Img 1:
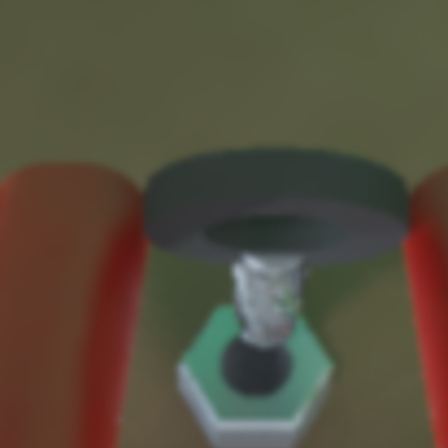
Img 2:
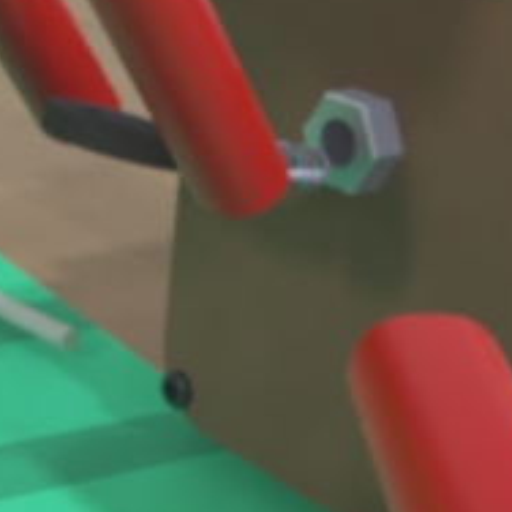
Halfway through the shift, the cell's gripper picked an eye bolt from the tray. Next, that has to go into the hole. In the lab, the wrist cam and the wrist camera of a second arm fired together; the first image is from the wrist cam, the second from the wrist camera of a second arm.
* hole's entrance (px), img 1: (256, 363)
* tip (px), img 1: (267, 314)
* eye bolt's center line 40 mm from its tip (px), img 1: (278, 190)
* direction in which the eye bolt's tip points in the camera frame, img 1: [-0.02, 0.26, 0.96]
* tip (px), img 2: (313, 169)
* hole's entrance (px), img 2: (337, 143)
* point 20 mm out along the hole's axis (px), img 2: (226, 161)
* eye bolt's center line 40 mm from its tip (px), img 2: (87, 128)
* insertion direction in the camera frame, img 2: [0.80, -0.20, 0.57]
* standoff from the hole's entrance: 3.0 mm
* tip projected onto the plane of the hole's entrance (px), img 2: (328, 166)
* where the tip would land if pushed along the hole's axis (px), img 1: (267, 329)
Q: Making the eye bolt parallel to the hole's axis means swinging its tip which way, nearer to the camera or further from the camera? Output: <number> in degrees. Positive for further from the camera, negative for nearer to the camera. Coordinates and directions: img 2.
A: -5
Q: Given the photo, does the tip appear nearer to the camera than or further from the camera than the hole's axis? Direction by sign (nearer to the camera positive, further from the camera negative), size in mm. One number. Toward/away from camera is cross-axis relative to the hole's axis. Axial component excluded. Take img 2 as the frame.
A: -2.3
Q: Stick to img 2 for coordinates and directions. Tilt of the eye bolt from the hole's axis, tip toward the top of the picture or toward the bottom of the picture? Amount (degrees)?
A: down, 14 degrees
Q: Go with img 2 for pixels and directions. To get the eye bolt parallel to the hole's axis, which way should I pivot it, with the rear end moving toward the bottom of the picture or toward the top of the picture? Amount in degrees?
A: down, 14 degrees
